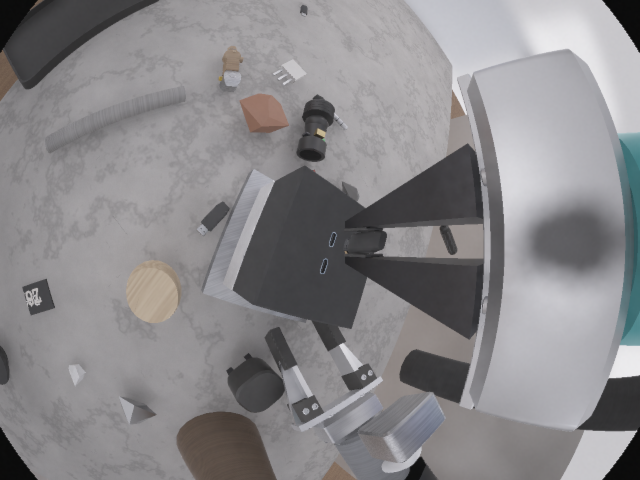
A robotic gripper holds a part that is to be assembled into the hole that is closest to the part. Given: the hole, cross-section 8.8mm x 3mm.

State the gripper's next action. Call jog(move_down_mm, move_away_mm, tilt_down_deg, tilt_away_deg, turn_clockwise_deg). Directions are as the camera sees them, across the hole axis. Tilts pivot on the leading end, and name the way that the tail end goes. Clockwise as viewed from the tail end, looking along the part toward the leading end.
jog(-2.9, -2.3, 4, 10, -1)
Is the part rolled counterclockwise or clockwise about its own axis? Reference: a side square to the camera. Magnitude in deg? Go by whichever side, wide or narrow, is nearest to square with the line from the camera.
clockwise, 27.9 degrees
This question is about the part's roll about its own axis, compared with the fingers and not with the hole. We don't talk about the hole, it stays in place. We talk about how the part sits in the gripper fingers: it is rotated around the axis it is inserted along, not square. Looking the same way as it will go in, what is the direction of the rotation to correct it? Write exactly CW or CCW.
CCW
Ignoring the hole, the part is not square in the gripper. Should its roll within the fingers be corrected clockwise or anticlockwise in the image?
Anticlockwise
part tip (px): (345, 244)
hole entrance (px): (332, 239)
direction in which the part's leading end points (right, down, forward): [-0.44, 0.07, 0.90]
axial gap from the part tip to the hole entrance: 9.3 mm
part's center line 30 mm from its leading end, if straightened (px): (386, 244)
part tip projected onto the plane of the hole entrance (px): (335, 244)
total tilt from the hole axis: 10.5 degrees
